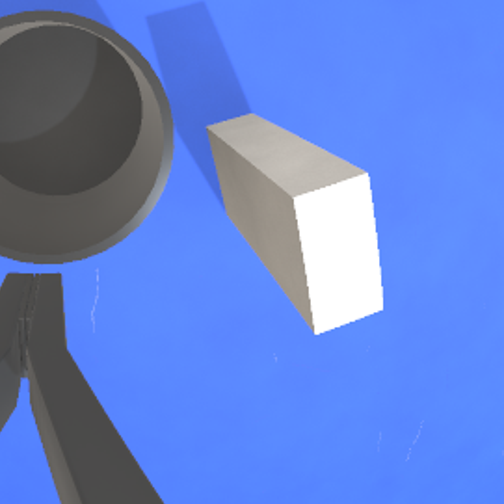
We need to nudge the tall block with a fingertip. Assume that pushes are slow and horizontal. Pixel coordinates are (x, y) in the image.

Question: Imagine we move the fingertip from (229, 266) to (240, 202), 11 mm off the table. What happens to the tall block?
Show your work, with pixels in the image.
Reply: In the image, it goes mostly up.
The center of mass is at (279, 199). Projected to the push's height, it's at (245, 170).
The push's line passes through the center of mass.
Pushing up, through the center of mass, slides it with almost no turn.
Answer: It slides along with almost no turn.
